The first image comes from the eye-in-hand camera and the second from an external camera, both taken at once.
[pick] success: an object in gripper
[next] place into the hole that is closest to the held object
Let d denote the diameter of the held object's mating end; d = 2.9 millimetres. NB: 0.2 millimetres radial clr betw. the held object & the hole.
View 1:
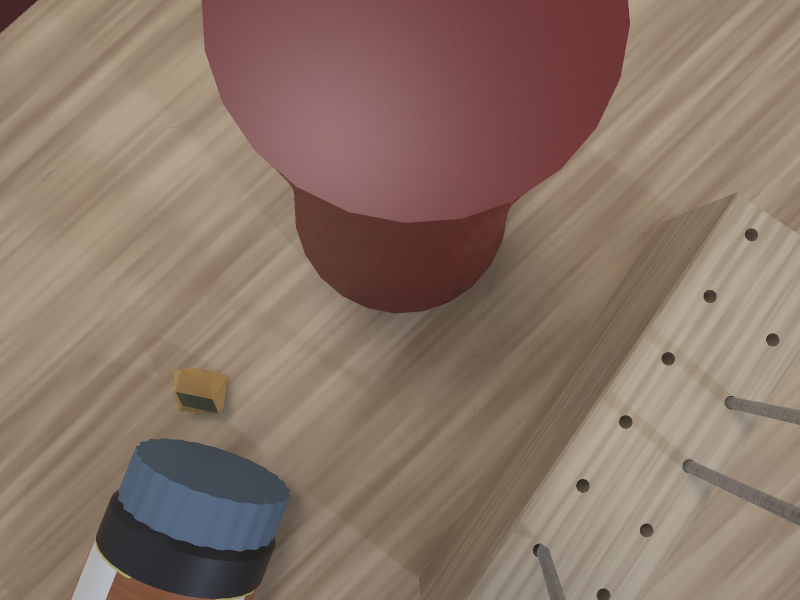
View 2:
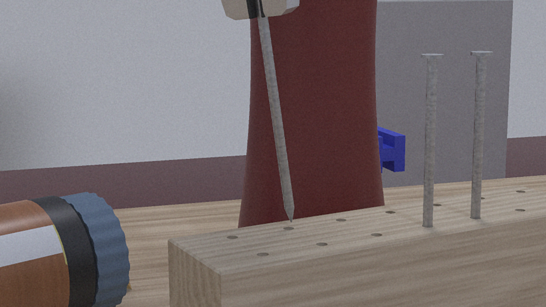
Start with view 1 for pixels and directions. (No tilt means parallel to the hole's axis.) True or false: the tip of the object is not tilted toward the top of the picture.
False

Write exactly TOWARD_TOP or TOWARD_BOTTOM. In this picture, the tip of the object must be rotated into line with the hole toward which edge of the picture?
TOWARD_BOTTOM

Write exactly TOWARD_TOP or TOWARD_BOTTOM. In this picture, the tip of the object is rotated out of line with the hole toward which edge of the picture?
TOWARD_TOP

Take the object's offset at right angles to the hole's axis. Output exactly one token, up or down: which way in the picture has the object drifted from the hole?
up

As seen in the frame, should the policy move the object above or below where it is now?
Below

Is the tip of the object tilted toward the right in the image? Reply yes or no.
yes

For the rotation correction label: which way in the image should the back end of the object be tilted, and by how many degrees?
Right, 6°

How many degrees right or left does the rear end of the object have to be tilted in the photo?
6° right.
